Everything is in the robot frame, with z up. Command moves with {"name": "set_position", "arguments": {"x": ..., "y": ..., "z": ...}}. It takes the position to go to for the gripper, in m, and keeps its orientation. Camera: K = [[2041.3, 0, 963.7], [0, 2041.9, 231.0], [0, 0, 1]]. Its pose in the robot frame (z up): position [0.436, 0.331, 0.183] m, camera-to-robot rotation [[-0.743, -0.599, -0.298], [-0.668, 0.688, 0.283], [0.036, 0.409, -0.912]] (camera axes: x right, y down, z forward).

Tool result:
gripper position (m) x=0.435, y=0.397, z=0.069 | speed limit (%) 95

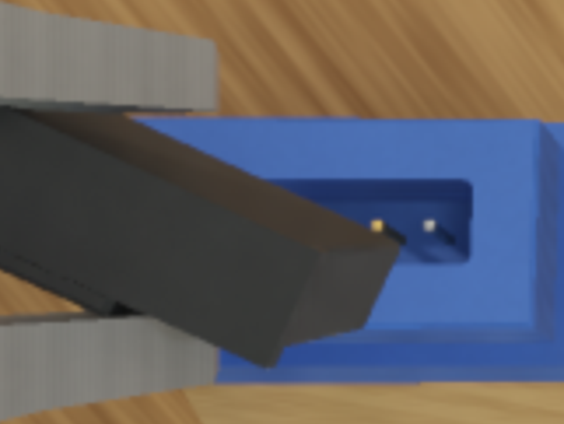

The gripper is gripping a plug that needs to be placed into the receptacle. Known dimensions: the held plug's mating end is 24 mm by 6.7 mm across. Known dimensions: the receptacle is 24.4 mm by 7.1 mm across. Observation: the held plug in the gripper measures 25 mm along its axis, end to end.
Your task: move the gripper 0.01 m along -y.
{"name": "set_position", "arguments": {"x": 0.435, "y": 0.387, "z": 0.069}}
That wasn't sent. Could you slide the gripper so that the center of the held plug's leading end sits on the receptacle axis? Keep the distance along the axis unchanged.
{"name": "set_position", "arguments": {"x": 0.438, "y": 0.395, "z": 0.067}}
